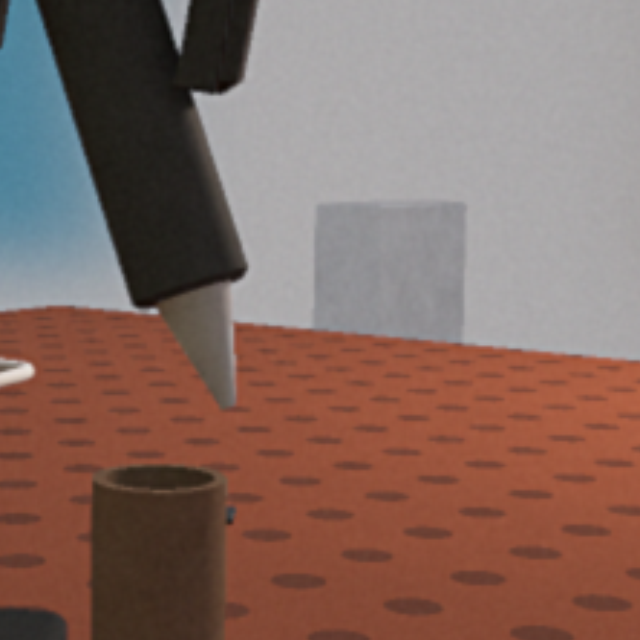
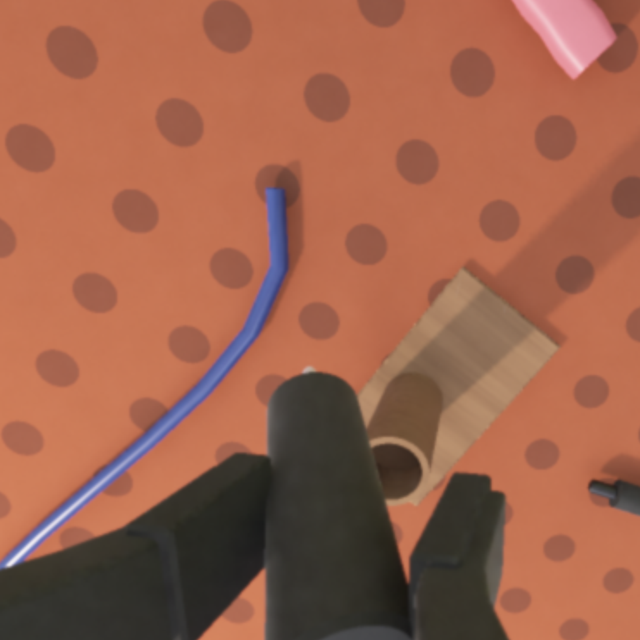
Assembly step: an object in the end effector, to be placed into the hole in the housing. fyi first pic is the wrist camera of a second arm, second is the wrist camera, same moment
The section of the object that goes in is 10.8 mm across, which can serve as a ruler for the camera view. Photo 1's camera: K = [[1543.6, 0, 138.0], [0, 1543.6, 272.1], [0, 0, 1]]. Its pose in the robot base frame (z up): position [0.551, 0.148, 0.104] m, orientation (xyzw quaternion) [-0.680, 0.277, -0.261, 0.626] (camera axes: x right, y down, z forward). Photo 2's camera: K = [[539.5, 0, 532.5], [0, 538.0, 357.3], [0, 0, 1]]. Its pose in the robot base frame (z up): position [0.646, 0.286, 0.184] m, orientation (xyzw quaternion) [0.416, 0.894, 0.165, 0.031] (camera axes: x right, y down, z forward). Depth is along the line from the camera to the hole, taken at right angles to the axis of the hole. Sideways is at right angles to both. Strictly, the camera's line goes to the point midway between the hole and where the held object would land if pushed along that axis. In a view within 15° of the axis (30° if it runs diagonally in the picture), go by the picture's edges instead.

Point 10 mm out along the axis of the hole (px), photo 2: (383, 492)
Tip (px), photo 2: (309, 370)

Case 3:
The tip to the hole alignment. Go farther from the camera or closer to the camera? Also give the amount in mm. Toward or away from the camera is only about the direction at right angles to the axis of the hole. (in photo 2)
25.6 mm farther

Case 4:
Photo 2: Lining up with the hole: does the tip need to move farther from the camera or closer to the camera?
Farther
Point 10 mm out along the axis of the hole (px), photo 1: (160, 414)
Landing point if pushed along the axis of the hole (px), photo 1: (227, 536)
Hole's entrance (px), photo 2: (389, 472)
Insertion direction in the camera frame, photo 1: [-0.01, 1.00, 0.08]
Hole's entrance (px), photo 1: (159, 477)
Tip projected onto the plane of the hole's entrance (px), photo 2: (331, 346)

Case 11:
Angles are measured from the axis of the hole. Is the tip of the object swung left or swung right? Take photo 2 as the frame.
It's swung left.

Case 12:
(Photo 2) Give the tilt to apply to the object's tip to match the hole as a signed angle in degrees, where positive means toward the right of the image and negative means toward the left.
+20°
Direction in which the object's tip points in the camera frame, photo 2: [-0.40, -0.42, 0.81]
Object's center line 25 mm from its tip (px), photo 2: (317, 432)
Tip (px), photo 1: (228, 407)
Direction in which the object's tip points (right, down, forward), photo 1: [0.30, 0.95, -0.09]
